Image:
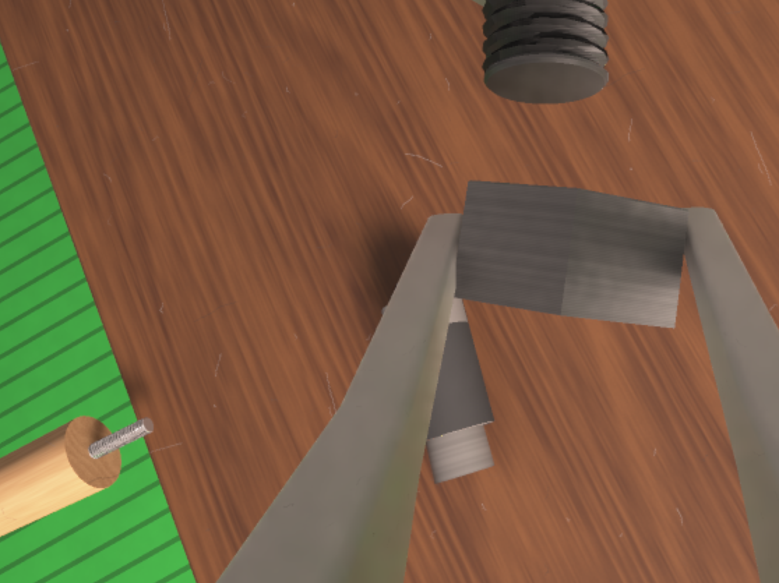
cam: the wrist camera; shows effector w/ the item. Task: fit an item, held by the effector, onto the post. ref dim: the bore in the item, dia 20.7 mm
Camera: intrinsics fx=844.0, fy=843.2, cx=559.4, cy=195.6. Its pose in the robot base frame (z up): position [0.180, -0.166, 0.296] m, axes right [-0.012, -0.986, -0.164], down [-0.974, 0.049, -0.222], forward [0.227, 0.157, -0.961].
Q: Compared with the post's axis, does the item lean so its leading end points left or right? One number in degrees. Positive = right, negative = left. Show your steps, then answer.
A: Leading end at [578, 200]
10 mm back along its center line: [569, 264]
If it were straight, that would be at [579, 264]
The difference has a component of 9.8 px left
At about 6.55 px/mm, that's 9.8 / 6.55 = 1.5 mm
Its back end leans asin(1.5 / 10) = 9° that way, so its leading end points right
So: 9

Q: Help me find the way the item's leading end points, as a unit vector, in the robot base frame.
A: [0.98, -0.17, 0.11]

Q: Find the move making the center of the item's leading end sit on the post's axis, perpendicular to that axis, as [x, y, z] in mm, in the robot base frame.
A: [0.0, 4.1, 4.8]

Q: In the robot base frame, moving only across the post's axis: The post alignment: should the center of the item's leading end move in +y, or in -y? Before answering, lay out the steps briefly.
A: Move right ≈ -4.8 mm, along [0.00, -0.99, -0.16]
Move away from the camera ≈ -4.1 mm, along [0.00, 0.16, -0.99]
y: -4.8 × -0.99 + -4.1 × 0.16 = 4.1 mm
So: +y

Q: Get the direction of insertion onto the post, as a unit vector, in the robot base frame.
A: [1.00, 0.00, 0.00]

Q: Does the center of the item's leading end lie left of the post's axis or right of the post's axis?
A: Right

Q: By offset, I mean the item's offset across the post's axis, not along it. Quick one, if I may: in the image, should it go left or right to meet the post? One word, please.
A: left

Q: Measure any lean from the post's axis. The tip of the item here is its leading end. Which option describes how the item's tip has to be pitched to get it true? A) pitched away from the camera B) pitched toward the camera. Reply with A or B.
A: A

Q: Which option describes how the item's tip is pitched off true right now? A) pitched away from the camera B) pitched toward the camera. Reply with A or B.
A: B

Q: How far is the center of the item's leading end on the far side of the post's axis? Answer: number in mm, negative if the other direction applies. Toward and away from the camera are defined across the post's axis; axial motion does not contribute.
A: 4.1

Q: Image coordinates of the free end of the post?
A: [546, 84]

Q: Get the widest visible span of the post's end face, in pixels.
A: 117 px

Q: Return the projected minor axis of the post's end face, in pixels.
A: 42 px

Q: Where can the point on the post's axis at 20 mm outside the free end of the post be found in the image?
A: [547, 210]

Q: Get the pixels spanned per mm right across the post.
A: 6.5

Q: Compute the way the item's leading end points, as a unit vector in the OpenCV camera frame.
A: [0.14, -0.99, 0.09]

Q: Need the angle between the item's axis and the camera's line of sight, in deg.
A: 85°

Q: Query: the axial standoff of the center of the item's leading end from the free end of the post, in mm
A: 17.5 mm

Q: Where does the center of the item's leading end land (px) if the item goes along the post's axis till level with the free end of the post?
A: [576, 93]

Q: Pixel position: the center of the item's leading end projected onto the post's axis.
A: [546, 194]
